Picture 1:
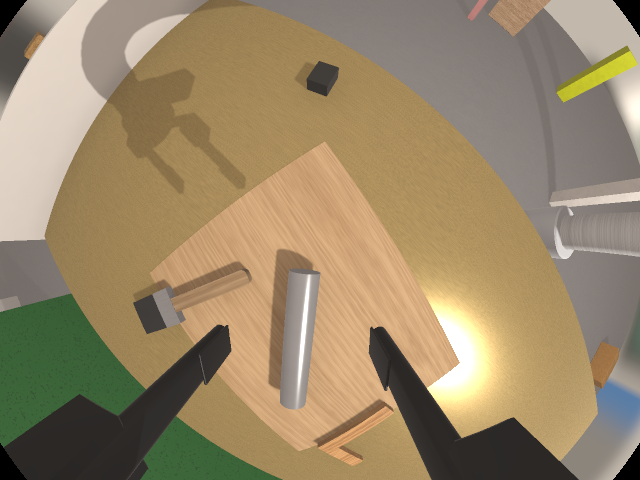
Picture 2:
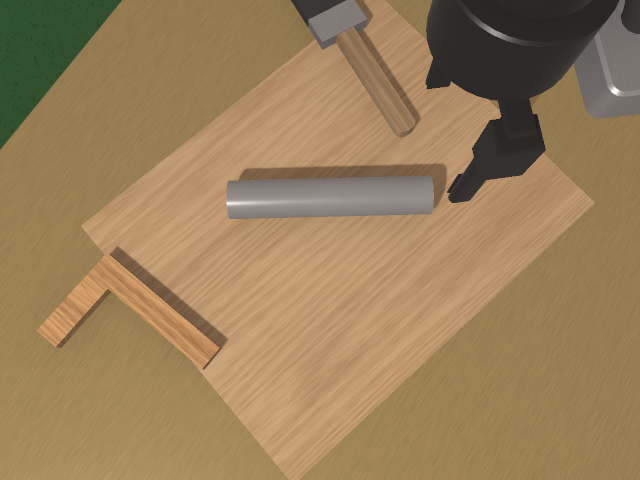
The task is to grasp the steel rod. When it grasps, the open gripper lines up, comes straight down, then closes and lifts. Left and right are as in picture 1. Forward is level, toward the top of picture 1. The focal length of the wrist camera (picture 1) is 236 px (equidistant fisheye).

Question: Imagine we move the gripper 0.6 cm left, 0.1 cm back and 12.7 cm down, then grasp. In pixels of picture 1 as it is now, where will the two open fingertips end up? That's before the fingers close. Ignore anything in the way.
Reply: (268, 286) and (336, 286)

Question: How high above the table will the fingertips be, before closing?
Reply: 2.4 cm

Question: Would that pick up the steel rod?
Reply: No.

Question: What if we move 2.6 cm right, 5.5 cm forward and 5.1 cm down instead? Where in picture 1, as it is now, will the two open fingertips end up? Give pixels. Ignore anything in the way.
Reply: (291, 227) and (392, 227)

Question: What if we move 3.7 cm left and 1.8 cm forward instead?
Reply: (165, 297) and (290, 305)
